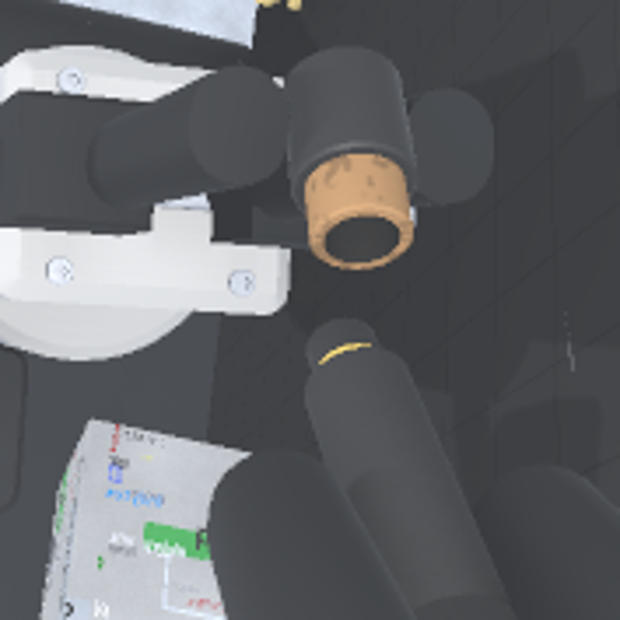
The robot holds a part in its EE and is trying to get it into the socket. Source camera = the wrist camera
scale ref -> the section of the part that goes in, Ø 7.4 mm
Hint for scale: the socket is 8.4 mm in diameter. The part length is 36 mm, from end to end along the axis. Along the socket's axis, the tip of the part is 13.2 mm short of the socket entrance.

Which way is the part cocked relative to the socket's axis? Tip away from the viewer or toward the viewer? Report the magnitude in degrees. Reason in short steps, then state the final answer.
If it were straight, the part would be seen about 56° from end-on
It's seen about 44° from end-on
Its back end leans 56 - 44 = 12° toward the viewer, so its tip points away from the viewer
Answer: away, 12 deg
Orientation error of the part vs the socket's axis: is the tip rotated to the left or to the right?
left
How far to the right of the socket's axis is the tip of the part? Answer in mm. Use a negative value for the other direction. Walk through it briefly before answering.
Tip at (340, 343), socket at (361, 239)
Gap along the axis ≈ 13.2 mm
Pushed straight in, it lands at (328, 245)
Its miss has a component of 34.0 px to the left
Scale that way ≈ 9.21 px/mm
Offset = 34.0 / 9.21 = 3.7 mm
Answer: -3.7
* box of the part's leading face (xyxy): [305, 316, 375, 370]
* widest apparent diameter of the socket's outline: 78 px
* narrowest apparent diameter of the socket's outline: 47 px
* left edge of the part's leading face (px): (305, 351)
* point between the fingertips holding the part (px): (406, 530)
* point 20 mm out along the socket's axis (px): (384, 394)
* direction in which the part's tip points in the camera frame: [-0.08, -0.59, 0.80]
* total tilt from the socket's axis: 16 deg
